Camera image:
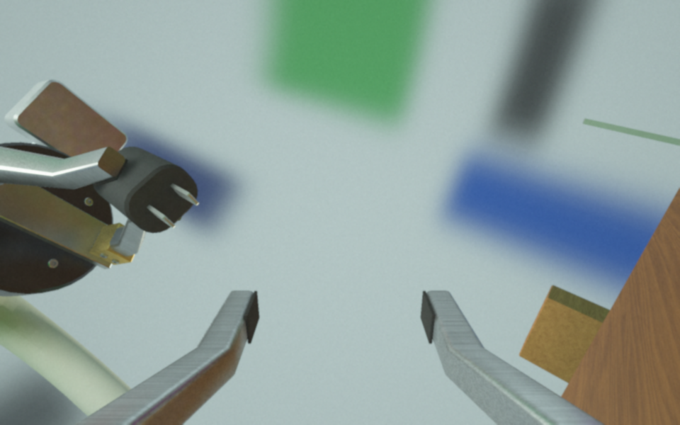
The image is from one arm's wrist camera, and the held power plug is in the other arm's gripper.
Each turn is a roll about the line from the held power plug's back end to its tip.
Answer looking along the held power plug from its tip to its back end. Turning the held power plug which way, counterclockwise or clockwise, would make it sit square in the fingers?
counterclockwise
